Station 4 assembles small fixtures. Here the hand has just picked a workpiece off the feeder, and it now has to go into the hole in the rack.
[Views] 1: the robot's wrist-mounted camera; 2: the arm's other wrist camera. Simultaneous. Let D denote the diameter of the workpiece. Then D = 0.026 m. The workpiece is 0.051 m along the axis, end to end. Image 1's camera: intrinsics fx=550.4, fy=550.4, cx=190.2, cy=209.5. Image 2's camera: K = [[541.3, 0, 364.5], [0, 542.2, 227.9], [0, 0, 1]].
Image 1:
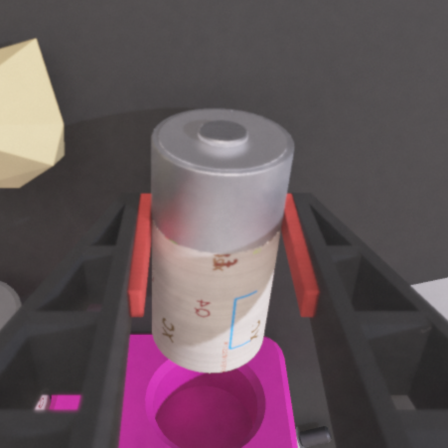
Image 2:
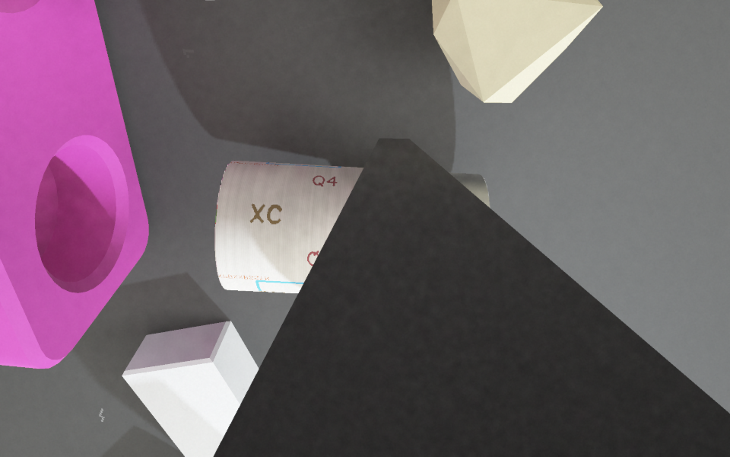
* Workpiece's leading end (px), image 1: (207, 328)
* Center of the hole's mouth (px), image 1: (205, 398)
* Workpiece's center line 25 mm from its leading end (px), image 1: (214, 244)
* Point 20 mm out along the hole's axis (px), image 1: (206, 354)
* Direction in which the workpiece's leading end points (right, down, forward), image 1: [-0.04, 0.82, 0.57]
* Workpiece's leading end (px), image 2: (230, 225)
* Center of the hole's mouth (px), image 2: (88, 214)
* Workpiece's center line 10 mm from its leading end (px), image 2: (279, 227)
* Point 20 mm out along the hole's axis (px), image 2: (182, 221)
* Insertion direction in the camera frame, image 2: [-0.99, -0.07, 0.08]
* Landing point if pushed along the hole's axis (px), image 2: (88, 214)
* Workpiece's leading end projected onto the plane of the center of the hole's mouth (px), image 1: (205, 398)
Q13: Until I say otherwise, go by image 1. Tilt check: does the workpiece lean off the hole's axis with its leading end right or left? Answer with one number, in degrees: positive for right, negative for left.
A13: -1.9
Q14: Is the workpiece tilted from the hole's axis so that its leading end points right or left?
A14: Left
